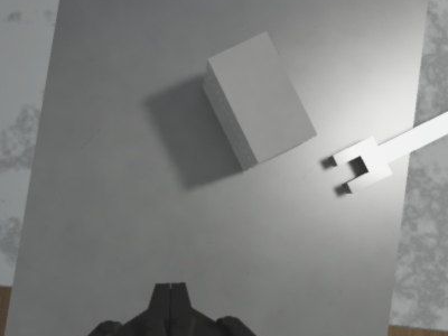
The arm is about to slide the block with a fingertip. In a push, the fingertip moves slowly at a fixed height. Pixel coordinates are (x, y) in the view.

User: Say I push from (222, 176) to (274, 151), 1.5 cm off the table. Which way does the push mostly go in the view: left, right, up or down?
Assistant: right

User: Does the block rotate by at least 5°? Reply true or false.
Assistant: true
